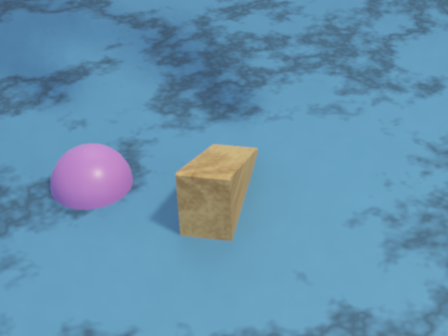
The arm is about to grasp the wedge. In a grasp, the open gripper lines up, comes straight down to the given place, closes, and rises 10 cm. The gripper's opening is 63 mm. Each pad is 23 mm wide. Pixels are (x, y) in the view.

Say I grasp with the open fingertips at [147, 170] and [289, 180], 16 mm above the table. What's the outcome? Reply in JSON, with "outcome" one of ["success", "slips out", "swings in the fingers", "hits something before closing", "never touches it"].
{"outcome": "success"}
